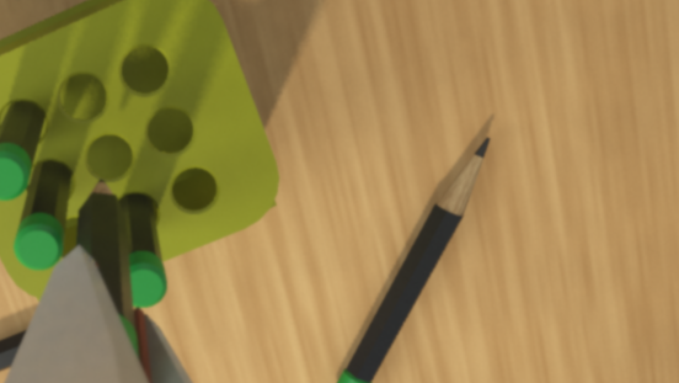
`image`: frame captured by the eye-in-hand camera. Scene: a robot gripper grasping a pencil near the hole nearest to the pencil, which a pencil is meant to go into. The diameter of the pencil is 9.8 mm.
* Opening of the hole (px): [109, 157]
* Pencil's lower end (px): [101, 180]
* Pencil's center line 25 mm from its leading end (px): [101, 216]
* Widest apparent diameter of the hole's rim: 46 px
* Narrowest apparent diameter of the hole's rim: 44 px
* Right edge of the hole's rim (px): [132, 157]
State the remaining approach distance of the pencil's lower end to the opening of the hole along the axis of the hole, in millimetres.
Unclear when looking along the axis: probably 0 to 20 mm. A side view would settle it.
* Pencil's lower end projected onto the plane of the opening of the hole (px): [101, 166]
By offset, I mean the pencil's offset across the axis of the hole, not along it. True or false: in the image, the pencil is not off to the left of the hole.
False
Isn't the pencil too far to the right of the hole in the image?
No
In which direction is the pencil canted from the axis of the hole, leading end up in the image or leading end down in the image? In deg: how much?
0.6 degrees up
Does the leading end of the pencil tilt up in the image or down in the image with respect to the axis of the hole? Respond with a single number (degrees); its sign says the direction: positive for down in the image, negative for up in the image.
-0.6
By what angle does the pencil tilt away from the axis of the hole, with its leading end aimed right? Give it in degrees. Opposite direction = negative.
-0.2
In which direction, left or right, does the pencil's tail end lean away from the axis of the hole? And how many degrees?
0.2 degrees right
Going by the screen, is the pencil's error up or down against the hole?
The error is down on the screen.
